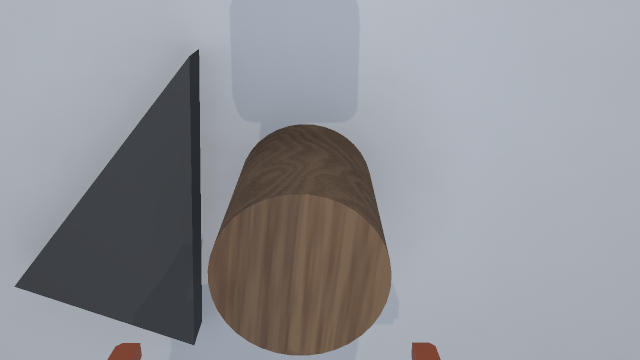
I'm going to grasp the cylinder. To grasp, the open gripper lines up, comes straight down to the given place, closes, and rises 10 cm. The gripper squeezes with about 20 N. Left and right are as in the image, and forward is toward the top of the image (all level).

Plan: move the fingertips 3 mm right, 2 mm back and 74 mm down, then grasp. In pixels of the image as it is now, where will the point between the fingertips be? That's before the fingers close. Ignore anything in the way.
(300, 221)

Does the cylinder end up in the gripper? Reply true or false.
true
